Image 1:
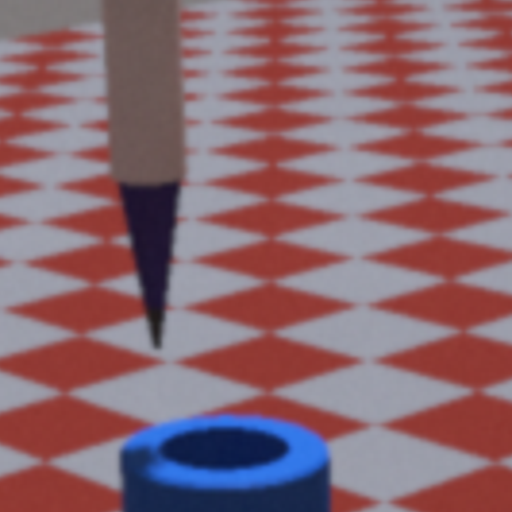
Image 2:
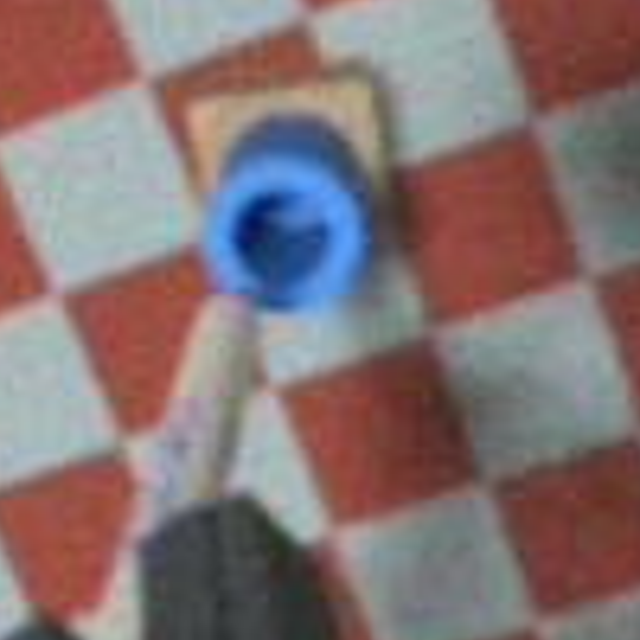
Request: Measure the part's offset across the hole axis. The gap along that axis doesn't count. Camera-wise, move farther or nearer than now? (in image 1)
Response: Nearer
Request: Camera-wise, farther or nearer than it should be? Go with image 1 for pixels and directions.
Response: Farther
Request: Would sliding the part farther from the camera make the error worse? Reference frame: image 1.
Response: Yes
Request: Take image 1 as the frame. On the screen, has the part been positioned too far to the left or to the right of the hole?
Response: It has been positioned too far to the left.
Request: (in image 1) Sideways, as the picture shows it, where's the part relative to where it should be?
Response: Too far left
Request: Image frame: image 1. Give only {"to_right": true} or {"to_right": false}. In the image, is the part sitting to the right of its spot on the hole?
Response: {"to_right": false}
